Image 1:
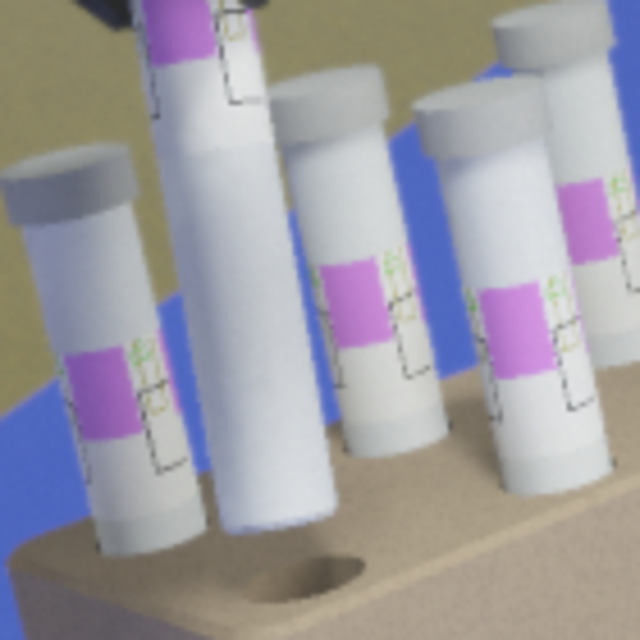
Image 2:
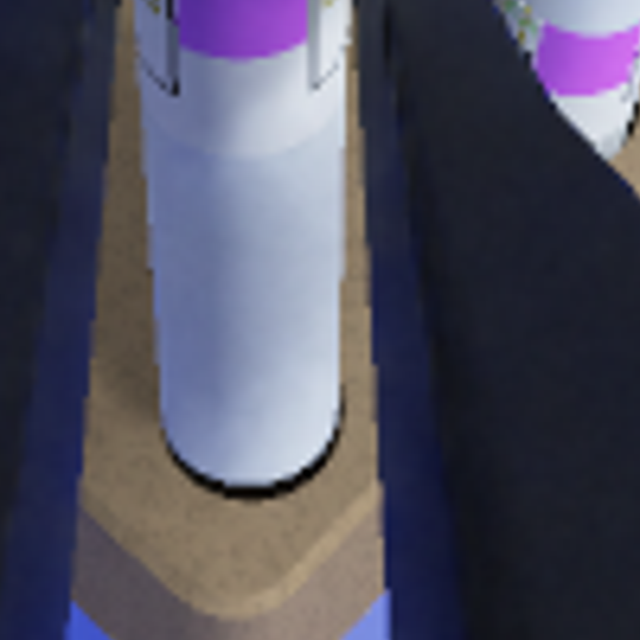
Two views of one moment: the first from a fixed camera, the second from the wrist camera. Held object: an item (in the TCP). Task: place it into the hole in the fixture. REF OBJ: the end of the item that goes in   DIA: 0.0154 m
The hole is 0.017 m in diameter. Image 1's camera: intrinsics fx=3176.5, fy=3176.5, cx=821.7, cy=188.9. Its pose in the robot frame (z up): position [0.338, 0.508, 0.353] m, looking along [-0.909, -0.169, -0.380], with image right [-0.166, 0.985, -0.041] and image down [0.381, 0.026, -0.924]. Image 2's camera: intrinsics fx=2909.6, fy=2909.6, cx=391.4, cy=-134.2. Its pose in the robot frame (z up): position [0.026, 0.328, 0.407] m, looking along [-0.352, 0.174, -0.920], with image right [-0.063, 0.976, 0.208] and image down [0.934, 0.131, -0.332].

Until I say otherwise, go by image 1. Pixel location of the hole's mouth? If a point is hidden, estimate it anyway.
(303, 579)
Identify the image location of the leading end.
(281, 523)
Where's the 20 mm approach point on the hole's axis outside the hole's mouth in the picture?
(271, 439)
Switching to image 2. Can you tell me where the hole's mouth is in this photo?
(251, 409)
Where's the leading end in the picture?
(249, 411)
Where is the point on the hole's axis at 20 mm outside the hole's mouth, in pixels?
(253, 337)
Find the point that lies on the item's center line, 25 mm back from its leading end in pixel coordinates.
(246, 256)
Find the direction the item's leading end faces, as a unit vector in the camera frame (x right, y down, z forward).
[-0.03, 0.65, 0.76]
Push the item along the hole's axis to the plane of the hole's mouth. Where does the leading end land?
(248, 442)
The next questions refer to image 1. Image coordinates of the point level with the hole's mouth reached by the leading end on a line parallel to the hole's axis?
(295, 587)
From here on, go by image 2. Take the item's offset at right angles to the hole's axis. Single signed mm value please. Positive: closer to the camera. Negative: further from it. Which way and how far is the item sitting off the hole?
3.1
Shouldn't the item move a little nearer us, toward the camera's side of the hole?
No
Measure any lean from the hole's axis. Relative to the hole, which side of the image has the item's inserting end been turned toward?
Right
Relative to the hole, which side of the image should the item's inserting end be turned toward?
Left
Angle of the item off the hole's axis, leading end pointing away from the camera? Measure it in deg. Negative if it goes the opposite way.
-12
